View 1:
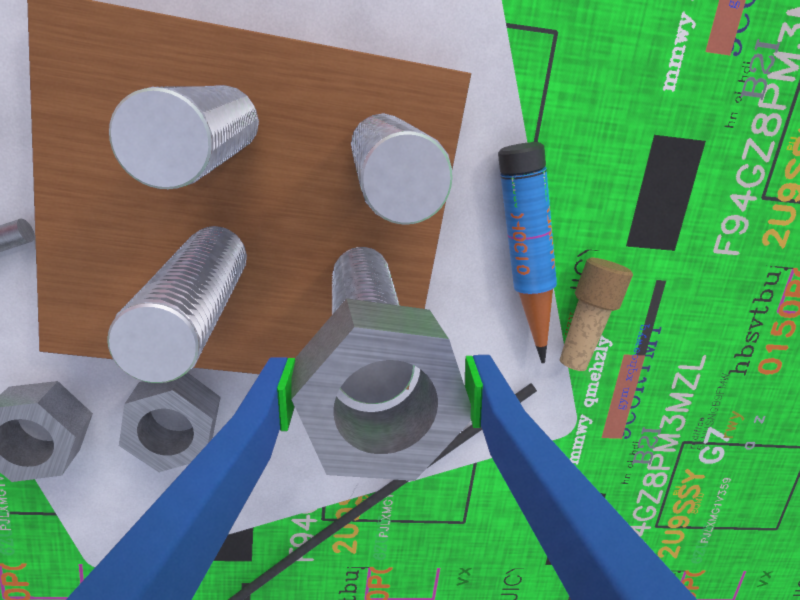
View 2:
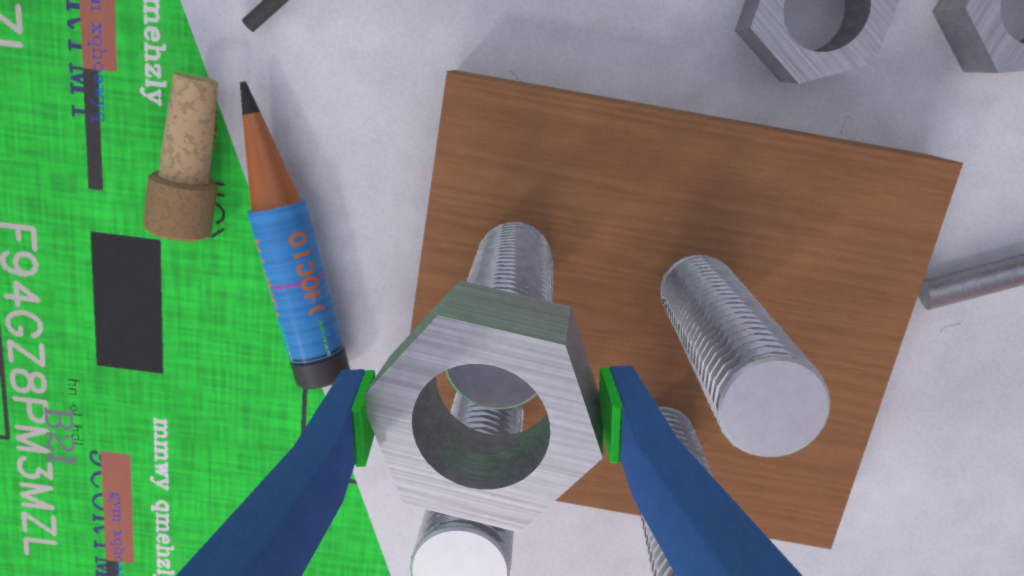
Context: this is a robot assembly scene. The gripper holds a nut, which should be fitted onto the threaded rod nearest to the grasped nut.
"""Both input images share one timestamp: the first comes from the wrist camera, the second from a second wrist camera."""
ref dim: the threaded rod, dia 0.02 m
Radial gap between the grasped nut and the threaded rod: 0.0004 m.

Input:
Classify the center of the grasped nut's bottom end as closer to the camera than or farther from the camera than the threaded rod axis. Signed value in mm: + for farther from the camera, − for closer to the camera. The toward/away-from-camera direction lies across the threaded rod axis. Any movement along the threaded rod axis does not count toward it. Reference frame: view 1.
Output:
-1.9

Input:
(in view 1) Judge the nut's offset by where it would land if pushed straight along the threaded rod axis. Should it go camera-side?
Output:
No.

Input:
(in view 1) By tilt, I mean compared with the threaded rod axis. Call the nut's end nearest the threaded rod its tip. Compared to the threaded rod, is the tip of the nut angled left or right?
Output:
Left.

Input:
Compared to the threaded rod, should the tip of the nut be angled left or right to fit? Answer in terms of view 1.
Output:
Right.

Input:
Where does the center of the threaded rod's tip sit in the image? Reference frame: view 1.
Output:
(374, 369)

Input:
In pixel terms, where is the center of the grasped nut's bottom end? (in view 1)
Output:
(374, 370)

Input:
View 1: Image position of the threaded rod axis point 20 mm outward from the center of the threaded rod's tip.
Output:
(380, 415)

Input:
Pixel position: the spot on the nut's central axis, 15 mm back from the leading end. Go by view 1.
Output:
(384, 403)

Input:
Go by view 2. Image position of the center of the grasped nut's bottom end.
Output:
(496, 380)

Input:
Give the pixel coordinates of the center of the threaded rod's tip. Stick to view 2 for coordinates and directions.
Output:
(497, 360)

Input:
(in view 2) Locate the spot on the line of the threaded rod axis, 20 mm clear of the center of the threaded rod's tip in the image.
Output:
(488, 410)

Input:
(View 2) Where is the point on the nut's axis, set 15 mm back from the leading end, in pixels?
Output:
(482, 422)

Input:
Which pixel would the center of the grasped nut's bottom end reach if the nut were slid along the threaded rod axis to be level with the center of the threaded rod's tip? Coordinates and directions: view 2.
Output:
(497, 370)

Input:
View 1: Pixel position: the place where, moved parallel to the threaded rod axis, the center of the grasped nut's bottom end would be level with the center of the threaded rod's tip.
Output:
(373, 361)
